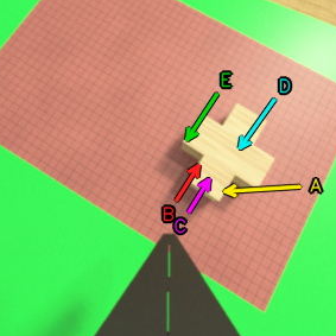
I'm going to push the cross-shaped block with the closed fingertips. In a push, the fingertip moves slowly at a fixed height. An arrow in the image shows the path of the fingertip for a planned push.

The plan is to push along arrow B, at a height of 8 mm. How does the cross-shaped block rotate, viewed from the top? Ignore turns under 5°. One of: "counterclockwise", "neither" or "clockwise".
clockwise

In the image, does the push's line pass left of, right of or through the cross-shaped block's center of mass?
Left of it

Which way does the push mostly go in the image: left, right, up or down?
up

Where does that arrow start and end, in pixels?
From [176, 199] to [198, 165]
